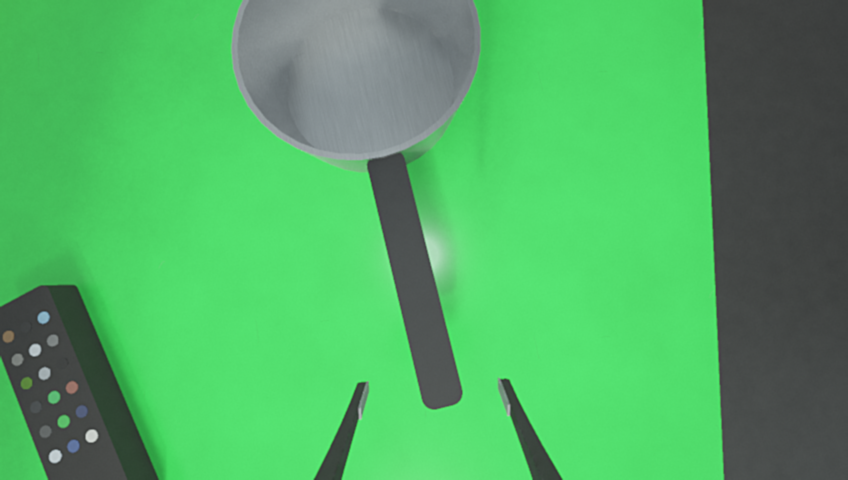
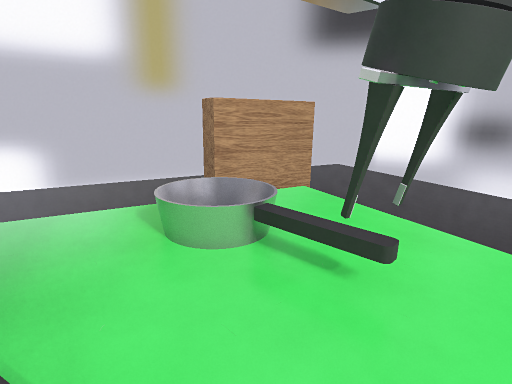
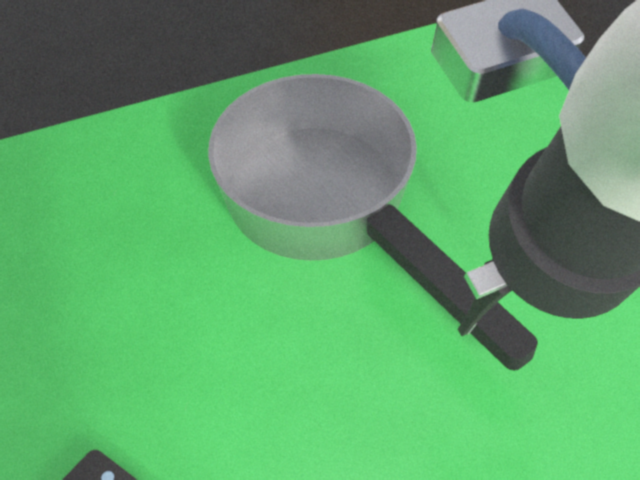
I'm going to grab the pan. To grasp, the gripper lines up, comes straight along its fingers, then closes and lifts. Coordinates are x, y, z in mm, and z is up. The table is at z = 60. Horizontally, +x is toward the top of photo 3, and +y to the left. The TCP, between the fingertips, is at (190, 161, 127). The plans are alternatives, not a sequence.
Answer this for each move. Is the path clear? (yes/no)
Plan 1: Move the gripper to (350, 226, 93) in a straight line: no
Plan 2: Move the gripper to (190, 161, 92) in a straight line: yes
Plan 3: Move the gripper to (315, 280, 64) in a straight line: no
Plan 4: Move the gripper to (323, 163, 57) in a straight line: no
